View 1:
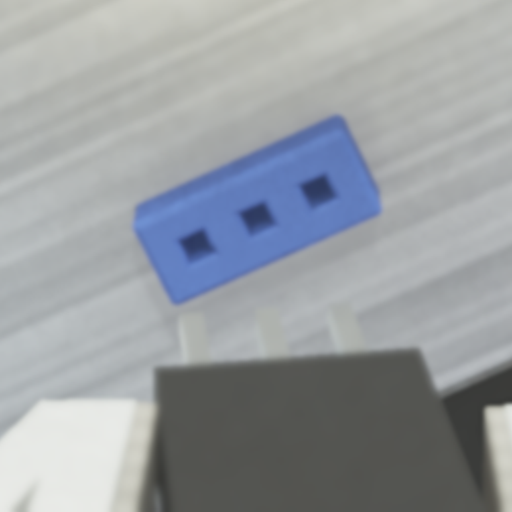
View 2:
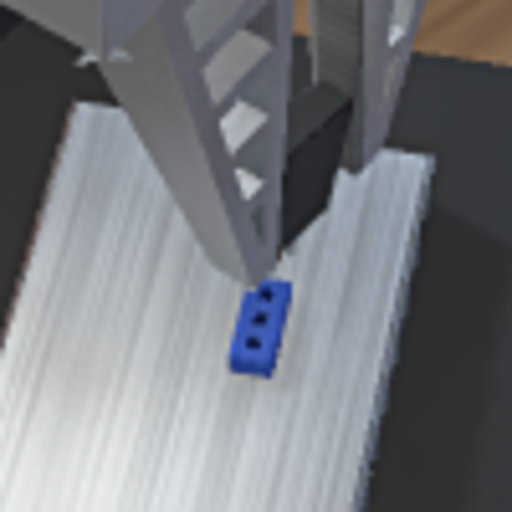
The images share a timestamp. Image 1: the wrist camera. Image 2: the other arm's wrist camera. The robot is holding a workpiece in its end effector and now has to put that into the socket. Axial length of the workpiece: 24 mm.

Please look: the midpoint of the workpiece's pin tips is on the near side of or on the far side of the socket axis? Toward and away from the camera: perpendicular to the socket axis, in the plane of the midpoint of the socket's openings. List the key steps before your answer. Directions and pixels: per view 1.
View 1: tip at x=265, y=318, socket at x=257, y=221
View 2: tip at x=270, y=270, socket at x=260, y=318
Let g be the gap along the axis, d the offset away from view 1's camera, and s the offset to the right in view 1
s ≈ 0.4 mm
In view 1 it looks 4.4 mm out along the axis: 0.4 g + 0.92 d - 0.01 s = 4.4
In view 2 it looks 5.2 mm out along the axis: 0.6 g - 0.46 d + 0.65 s = 5.2
Solving: g = 8.9 mm, d = 0.9 mm
Final answer: Far side
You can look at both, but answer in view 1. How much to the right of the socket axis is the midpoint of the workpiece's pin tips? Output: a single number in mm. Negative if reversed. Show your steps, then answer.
Tip at x=265, y=318, socket at x=257, y=221
Gap along the axis ≈ 9.0 mm
Pushed straight in, it lands at x=265, y=237
Its miss has a component of 8.6 px right
Scale that way ≈ 19.23 px/mm
Offset = 8.6 / 19.23 = 0.4 mm
Final answer: 0.4
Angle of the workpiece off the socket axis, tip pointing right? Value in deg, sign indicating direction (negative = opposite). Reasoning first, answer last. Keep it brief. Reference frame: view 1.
Tip at x=265, y=318
10 mm back along its center line: x=297, y=443
If it were straight, that would be at x=265, y=430
The difference has a component of 31.8 px right
At about 24.18 px/mm, that's 31.8 / 24.18 = 1.3 mm
Its tail end leans asin(1.3 / 10) = 7° that way, so its tip points left
Final answer: -7
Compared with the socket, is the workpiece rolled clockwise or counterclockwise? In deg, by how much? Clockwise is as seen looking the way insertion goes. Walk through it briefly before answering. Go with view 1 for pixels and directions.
Across its tip, its midline runs from x=180, y=324 to x=350, y=312
Matched to the socket, that would run from x=188, y=356 to x=342, y=279
So it's rolled about 25° clockwise
Final answer: Clockwise, 25°
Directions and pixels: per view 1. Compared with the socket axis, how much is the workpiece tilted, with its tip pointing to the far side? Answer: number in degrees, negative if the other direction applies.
-4
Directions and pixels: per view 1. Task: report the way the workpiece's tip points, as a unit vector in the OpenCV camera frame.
[-0.16, -0.24, 0.96]
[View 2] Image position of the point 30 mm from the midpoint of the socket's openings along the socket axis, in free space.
x=265, y=144
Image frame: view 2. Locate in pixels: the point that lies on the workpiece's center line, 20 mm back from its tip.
x=300, y=143
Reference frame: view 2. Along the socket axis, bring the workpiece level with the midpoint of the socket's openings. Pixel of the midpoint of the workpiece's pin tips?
x=269, y=319
